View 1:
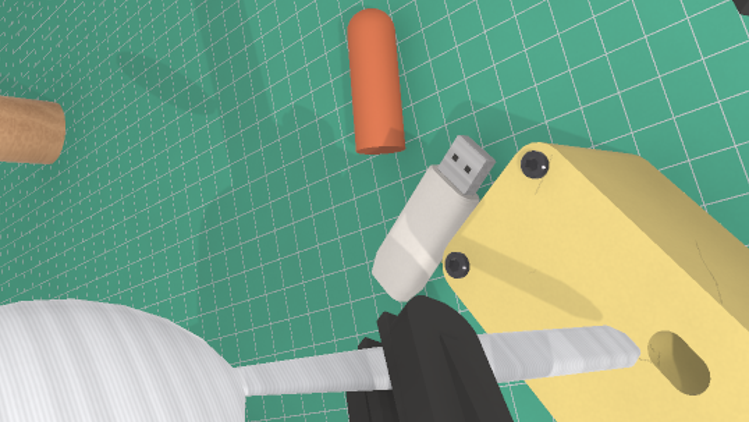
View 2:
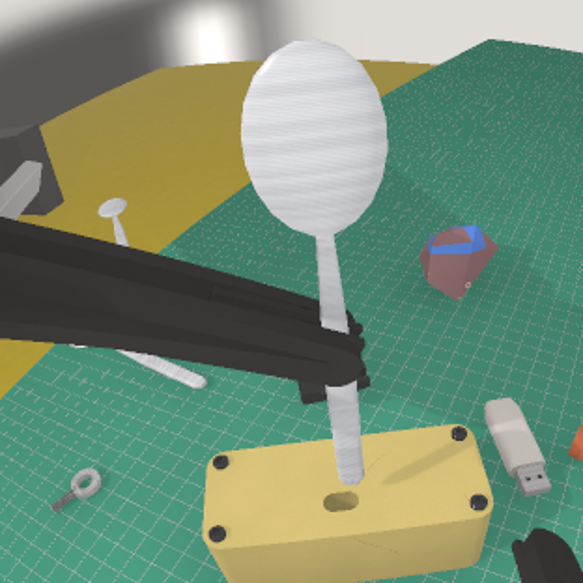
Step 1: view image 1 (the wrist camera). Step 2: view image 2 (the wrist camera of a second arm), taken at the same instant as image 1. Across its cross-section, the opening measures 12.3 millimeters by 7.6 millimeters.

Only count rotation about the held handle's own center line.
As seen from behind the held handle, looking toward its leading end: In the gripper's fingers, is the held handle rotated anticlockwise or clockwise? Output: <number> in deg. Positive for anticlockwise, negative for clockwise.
0
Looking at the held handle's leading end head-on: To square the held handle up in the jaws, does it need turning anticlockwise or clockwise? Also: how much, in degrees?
0°
